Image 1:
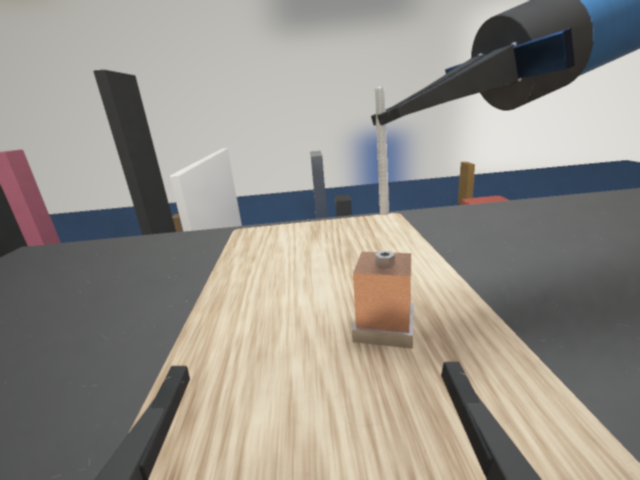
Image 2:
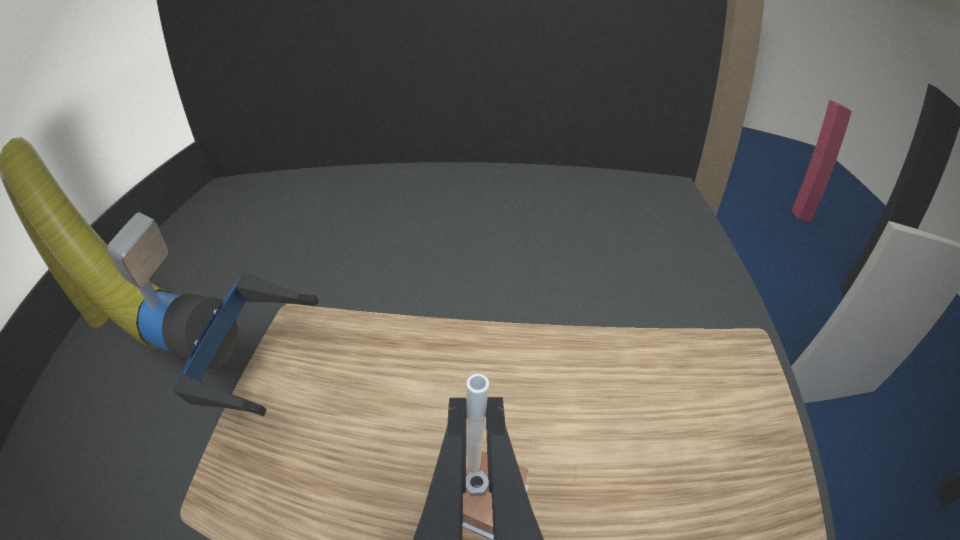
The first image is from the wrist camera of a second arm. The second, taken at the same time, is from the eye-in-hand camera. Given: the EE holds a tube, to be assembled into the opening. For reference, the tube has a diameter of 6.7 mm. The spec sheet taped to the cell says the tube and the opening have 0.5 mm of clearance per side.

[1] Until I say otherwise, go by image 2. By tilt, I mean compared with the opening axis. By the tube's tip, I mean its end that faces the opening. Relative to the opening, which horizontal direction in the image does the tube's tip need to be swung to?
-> Right
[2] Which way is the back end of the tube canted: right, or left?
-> It's canted right.
